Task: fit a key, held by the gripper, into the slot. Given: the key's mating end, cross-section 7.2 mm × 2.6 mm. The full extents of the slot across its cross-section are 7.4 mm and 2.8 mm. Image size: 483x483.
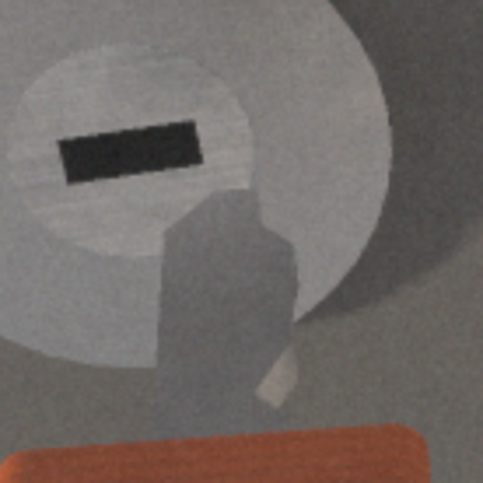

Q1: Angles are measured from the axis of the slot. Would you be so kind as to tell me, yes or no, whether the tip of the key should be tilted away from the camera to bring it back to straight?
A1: Yes

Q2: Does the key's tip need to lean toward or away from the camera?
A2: It needs to lean away from the camera.

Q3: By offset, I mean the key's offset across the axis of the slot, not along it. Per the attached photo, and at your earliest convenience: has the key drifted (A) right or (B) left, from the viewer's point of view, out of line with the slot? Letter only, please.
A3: A

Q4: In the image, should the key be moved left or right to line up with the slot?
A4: Left

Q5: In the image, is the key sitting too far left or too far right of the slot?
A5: Right

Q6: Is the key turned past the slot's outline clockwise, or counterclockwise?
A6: clockwise

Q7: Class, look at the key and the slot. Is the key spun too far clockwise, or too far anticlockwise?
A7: clockwise

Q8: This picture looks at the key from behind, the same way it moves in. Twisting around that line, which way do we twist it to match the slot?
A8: Counterclockwise.

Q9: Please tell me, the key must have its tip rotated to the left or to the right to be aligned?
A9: To the right.

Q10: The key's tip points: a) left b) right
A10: a

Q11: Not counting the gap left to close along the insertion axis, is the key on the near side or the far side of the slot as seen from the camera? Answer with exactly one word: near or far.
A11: near
